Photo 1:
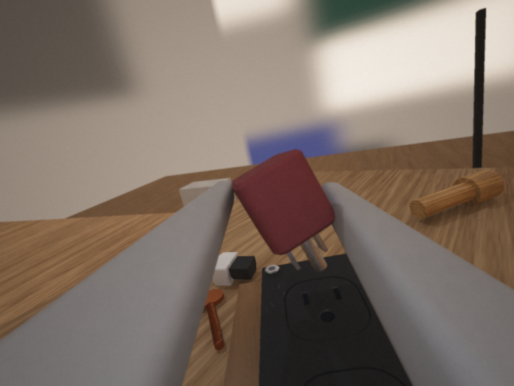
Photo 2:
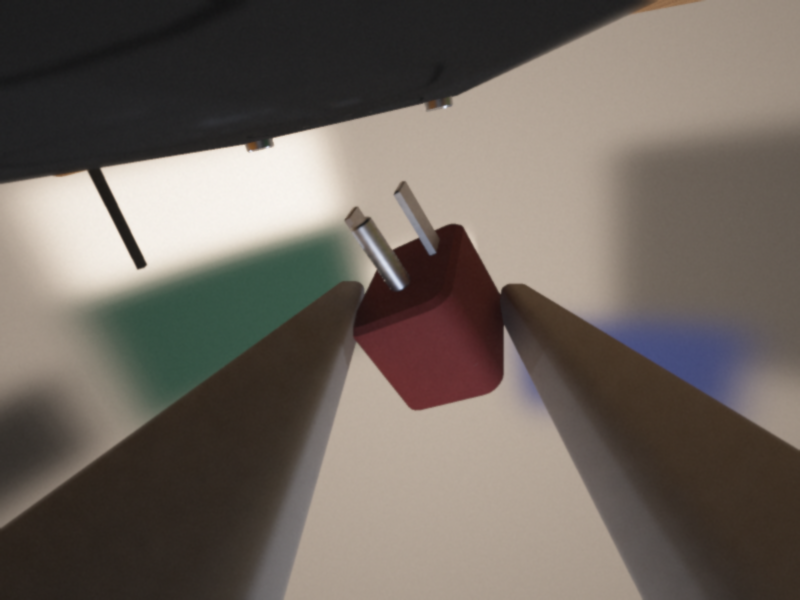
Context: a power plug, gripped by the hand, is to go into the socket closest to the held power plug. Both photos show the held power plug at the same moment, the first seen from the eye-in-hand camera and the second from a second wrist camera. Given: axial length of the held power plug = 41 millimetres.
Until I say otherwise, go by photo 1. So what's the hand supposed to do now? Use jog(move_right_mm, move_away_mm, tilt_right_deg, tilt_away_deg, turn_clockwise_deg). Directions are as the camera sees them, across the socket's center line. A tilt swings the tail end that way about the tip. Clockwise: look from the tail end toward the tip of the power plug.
jog(0.5, -2.1, 19, -4, 14)
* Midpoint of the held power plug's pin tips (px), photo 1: (315, 262)
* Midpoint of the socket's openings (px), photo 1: (323, 304)
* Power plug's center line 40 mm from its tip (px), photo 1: (261, 170)
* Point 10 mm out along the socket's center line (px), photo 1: (320, 282)
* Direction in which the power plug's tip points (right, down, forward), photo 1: [0.50, 0.85, 0.15]
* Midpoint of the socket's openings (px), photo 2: (340, 118)
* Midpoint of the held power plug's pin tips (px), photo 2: (367, 209)
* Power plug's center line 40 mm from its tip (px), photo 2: (457, 347)
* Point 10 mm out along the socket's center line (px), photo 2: (355, 174)
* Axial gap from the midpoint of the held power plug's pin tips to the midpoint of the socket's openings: 17.3 mm
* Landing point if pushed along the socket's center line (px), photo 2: (344, 117)
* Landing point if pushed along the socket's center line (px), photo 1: (321, 300)
